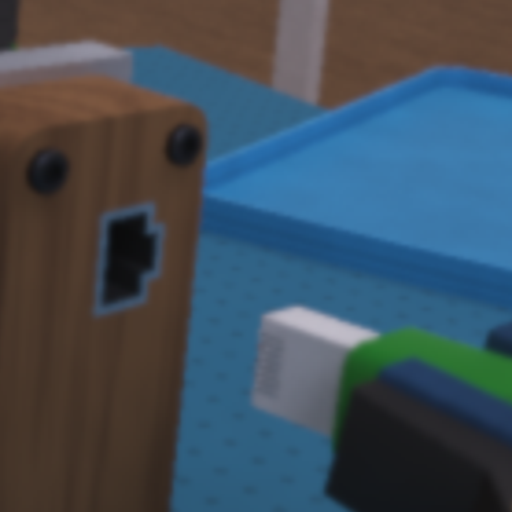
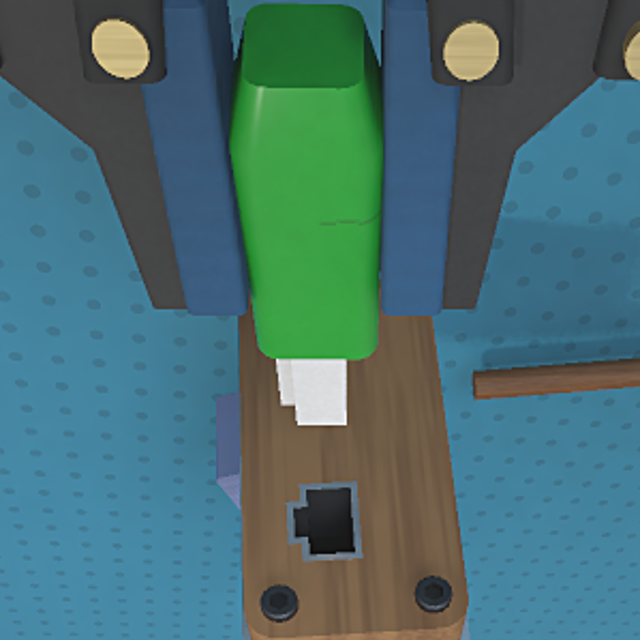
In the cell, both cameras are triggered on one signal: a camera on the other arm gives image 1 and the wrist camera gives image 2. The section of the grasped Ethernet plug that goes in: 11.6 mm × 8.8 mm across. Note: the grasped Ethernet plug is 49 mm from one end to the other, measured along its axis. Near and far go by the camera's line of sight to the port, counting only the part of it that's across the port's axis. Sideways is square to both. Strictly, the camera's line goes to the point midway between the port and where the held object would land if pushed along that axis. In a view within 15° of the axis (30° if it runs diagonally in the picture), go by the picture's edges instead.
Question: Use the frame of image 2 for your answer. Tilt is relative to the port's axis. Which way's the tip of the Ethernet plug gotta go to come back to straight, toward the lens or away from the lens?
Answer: Toward

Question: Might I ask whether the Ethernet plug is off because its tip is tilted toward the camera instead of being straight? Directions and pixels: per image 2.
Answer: No

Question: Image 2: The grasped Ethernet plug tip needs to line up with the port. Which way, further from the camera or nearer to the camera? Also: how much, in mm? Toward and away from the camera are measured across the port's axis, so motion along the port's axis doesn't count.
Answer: nearer, 4.2 mm

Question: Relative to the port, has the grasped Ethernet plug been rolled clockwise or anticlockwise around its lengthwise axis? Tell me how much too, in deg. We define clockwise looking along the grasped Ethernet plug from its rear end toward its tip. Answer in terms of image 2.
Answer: clockwise, 3 degrees

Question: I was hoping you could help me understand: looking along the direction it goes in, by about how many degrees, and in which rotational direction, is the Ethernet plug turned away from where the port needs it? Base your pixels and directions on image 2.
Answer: 3° clockwise
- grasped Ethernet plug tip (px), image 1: (273, 355)
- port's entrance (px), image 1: (124, 259)
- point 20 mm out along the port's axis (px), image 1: (237, 307)
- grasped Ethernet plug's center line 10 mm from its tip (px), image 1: (338, 379)
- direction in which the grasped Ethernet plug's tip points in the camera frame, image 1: [-0.70, -0.09, 0.71]
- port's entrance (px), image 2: (330, 520)
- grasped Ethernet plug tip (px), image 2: (322, 391)
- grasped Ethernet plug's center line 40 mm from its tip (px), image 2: (308, 134)
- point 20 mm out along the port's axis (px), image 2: (325, 444)
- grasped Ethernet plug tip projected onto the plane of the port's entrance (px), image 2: (328, 498)
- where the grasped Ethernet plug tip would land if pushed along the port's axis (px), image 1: (122, 288)
